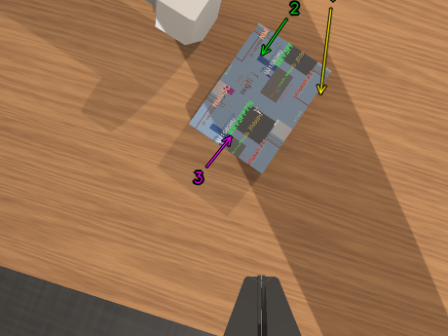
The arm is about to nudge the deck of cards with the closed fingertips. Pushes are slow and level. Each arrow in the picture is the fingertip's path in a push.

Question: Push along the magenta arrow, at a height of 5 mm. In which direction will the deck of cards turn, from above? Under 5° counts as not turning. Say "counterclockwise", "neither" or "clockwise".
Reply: neither
